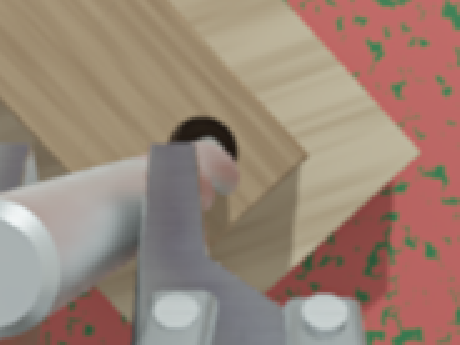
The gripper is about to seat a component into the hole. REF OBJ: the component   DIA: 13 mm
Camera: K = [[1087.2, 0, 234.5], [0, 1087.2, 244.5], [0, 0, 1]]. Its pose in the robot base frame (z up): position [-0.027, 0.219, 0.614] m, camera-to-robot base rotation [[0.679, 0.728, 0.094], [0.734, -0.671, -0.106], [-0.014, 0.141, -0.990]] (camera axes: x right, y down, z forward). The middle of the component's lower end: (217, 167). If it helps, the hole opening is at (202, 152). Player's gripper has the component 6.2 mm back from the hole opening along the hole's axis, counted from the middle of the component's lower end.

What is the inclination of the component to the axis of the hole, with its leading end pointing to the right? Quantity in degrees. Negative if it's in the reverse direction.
7
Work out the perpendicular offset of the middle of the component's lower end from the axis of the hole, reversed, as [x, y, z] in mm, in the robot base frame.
[-4.2, -0.5, 0.0]
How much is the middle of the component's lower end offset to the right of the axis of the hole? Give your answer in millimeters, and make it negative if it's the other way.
3.3
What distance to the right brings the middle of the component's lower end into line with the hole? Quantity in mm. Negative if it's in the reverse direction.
-3.3
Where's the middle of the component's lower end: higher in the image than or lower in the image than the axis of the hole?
Lower
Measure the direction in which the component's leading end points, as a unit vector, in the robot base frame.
[0.08, 0.09, -0.99]
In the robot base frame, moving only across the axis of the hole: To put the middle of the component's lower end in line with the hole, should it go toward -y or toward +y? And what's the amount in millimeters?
0.5 mm -y
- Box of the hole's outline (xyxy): [166, 116, 238, 188]
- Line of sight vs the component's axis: 10 degrees
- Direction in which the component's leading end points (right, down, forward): [0.14, -0.14, 0.98]
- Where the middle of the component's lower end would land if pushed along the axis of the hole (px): (217, 165)
